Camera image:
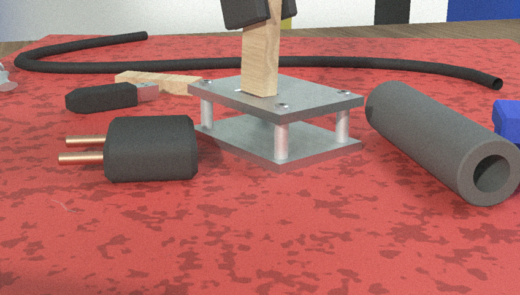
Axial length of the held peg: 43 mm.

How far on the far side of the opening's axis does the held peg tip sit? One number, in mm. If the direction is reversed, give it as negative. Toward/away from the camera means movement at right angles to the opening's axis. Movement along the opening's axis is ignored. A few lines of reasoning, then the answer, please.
Tip at [258, 92], opening at [256, 92]
Gap along the axis ≈ 0.4 mm
Pushed straight in, it lands at [258, 93]
Its miss has a component of 1.1 px to the near side
Scale that way ≈ 0.64 px/mm
Offset = 1.1 / 0.64 = 1.7 mm
Answer: -1.7

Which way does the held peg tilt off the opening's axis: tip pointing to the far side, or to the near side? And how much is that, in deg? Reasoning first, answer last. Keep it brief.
Tip at [258, 92]
20 mm back along its center line: [260, 39]
If it were straight, that would be at [258, 39]
The difference has a component of 0.2 px to the far side
At about 0.46 px/mm, that's 0.2 / 0.46 = 0.4 mm
Its tail end leans asin(0.4 / 20) = 1° that way, so its tip points to the near side
Answer: 1° to the near side

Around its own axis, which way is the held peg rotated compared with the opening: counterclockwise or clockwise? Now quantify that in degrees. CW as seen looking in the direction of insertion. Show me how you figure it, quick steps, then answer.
Across its tip, its midline runs from [251, 93] to [265, 91]
Matched to the opening, that would run from [251, 93] to [265, 91]
So it's rolled about 0°
Answer: 0°

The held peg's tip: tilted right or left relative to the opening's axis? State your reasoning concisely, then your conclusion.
Tip at [258, 92]
20 mm back along its center line: [260, 39]
If it were straight, that would be at [258, 39]
The difference has a component of 2.2 px right
At about 2.7 px/mm, that's 2.2 / 2.7 = 0.8 mm
Its tail end leans asin(0.8 / 20) = 2° that way, so its tip points left
Answer: left
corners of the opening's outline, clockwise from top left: [235, 90], [253, 87], [278, 94], [260, 98]
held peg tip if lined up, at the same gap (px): [256, 91]
